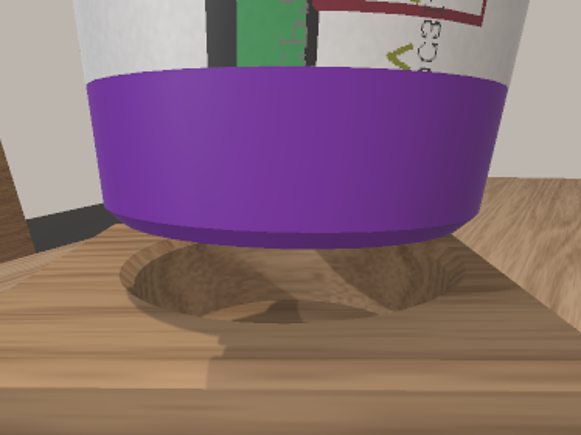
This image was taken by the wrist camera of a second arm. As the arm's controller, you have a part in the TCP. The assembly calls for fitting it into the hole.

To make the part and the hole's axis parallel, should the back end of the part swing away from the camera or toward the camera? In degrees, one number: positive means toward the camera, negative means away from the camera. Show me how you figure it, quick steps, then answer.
Leading end at (286, 214)
20 mm back along its center line: (293, 51)
If it were straight, that would be at (286, 50)
The difference has a component of 0.9 px away from the camera
At about 0.98 px/mm, that's 0.9 / 0.98 = 0.9 mm
Its back end leans asin(0.9 / 20) = 3° that way, so its leading end points toward the camera
Answer: 3

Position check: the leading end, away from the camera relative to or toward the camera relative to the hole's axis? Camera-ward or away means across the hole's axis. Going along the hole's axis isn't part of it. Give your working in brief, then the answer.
Leading end at (286, 214), hole at (287, 255)
Gap along the axis ≈ 8.5 mm
Pushed straight in, it lands at (287, 269)
Its miss has a component of 13.3 px toward the camera
Scale that way ≈ 1.73 px/mm
Offset = 13.3 / 1.73 = 7.7 mm
Answer: Toward

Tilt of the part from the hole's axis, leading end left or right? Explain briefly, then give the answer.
Leading end at (286, 214)
20 mm back along its center line: (293, 51)
If it were straight, that would be at (286, 50)
The difference has a component of 7.0 px right
At about 7.8 px/mm, that's 7.0 / 7.8 = 0.9 mm
Its back end leans asin(0.9 / 20) = 3° that way, so its leading end points left
Answer: Left
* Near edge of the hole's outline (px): (288, 316)
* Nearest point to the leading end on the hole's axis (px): (287, 204)
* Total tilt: 4 degrees
